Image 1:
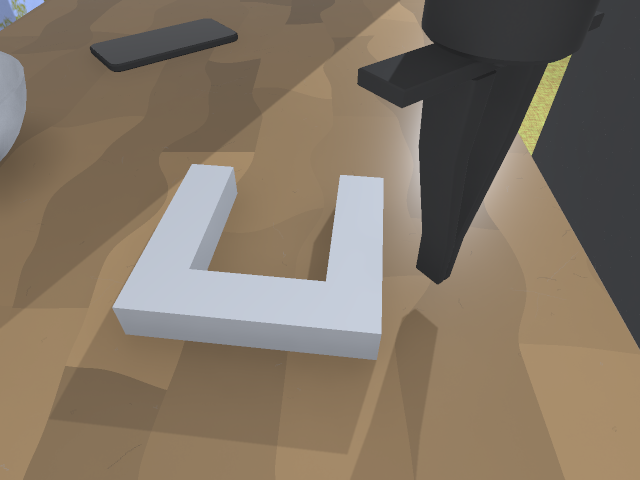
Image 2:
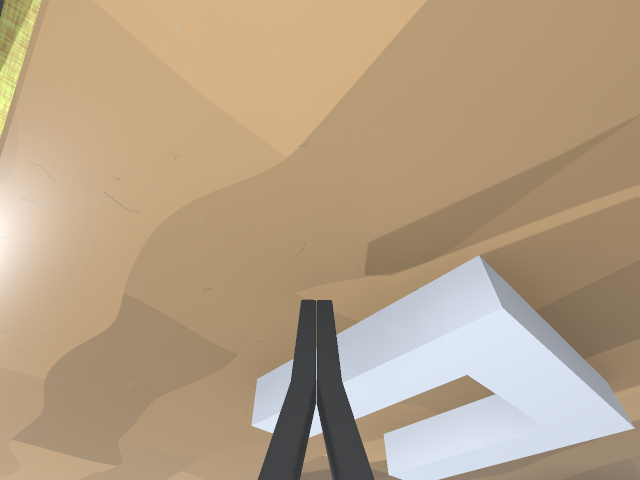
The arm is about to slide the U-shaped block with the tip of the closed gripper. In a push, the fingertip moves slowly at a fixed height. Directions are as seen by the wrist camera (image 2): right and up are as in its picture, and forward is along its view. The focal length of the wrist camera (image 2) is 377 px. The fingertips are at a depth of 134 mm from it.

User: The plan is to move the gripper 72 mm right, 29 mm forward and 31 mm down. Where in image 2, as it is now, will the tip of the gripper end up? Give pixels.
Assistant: (484, 373)

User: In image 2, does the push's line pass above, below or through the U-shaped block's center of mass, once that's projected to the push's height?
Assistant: Above it

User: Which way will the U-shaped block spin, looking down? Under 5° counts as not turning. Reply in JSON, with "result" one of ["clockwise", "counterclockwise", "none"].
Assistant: {"result": "clockwise"}

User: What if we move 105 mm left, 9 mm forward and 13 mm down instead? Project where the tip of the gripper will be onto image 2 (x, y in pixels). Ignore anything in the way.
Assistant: (42, 343)
